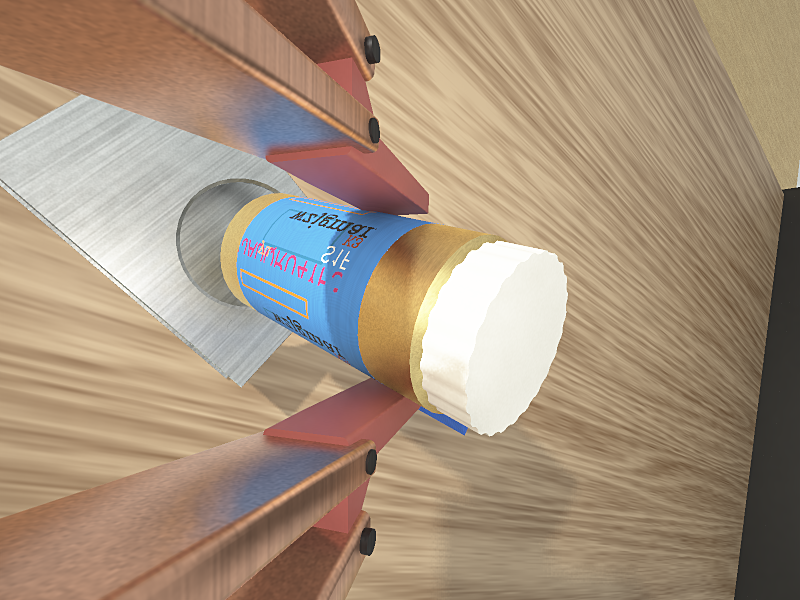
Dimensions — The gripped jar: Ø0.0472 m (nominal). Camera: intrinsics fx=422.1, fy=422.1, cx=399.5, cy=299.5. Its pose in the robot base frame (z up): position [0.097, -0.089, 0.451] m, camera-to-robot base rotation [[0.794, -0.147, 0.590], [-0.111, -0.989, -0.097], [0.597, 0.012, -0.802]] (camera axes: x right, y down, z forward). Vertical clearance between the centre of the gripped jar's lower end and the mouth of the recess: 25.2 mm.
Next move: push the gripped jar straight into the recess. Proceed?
Not yet. Tilt the gripped jar's back end 18° toward the top of the picture and 6° to the near side, pivoting on its leading end. Shift the gripped jar 6.2 mm toward the top of the picture. Then slide it straight in.

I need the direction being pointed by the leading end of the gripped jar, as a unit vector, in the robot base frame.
[-0.15, 0.28, -0.95]

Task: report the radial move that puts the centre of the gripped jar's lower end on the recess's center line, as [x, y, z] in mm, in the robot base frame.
[-2.4, 5.9, 0.0]

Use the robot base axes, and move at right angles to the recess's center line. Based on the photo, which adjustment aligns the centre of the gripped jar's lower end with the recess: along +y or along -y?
+y
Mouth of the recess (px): (249, 244)
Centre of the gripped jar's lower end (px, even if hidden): (277, 253)
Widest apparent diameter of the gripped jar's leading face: 109 px
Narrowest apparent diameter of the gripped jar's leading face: 96 px
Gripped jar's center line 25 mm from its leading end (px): (313, 267)
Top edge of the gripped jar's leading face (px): (268, 198)
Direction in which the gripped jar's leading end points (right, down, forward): [-0.71, -0.27, 0.65]
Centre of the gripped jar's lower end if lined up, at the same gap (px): (269, 238)
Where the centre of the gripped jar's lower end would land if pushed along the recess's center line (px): (256, 257)
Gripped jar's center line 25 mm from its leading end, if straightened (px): (303, 247)
